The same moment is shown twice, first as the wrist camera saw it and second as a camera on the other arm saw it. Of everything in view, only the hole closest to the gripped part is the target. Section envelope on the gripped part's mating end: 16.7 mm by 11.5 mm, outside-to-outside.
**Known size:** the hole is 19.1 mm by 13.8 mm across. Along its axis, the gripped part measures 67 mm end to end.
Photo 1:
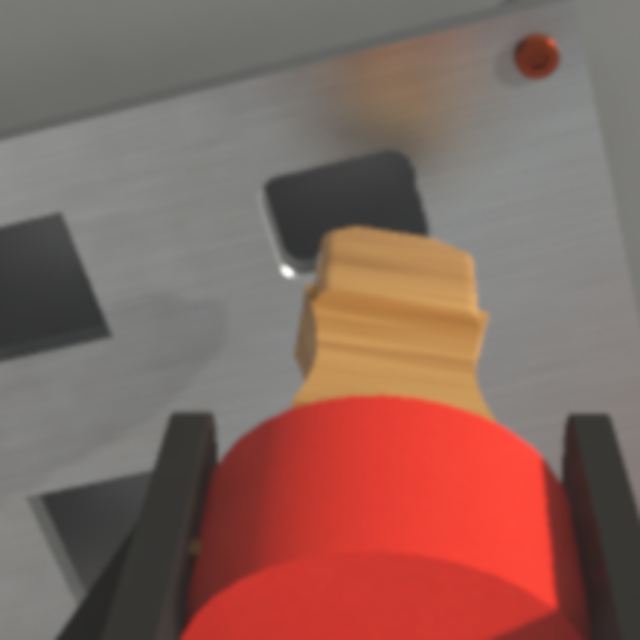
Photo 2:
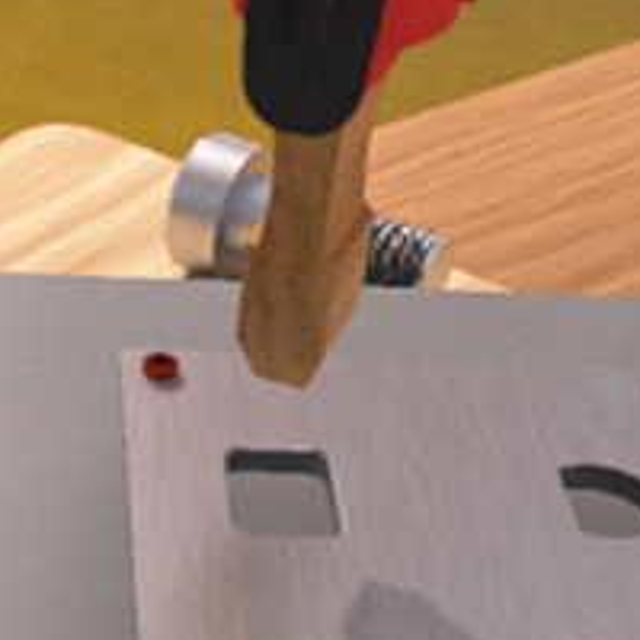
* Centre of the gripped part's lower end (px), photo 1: (390, 261)
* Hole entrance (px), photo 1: (344, 215)
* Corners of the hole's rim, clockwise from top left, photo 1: (254, 184), (405, 148), (432, 246), (287, 280)
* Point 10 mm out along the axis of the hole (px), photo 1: (342, 253)
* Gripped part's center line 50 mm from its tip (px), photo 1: (389, 541)
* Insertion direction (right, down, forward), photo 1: [0.01, -0.48, 0.87]
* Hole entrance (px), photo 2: (283, 489)
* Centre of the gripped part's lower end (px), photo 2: (291, 362)
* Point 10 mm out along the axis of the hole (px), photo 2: (293, 425)
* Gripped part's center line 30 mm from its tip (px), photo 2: (324, 141)
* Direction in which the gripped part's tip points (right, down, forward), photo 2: [-0.06, 0.75, 0.66]
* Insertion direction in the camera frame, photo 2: [-0.06, 0.75, 0.66]
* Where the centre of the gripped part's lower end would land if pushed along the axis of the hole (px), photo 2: (276, 462)
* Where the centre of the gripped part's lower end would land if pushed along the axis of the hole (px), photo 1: (391, 202)
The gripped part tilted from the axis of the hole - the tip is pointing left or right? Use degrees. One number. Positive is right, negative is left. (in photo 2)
0.0
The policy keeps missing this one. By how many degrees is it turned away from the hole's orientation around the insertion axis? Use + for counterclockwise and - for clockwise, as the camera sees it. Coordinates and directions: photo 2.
-24.6°
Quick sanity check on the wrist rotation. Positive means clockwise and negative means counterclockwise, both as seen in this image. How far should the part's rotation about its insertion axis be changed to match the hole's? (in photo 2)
-24.6°
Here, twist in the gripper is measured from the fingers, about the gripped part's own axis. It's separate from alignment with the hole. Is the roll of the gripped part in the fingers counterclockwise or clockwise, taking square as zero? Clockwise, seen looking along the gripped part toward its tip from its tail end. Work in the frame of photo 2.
Clockwise
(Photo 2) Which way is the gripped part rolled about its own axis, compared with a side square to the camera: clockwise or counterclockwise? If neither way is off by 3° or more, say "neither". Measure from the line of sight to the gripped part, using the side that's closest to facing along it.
Clockwise
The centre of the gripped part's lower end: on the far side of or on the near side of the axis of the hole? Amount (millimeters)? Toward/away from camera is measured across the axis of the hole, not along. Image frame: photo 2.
Far side, 5.8 mm
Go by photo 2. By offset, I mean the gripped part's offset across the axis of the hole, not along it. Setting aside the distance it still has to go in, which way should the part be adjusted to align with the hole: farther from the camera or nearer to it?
Nearer
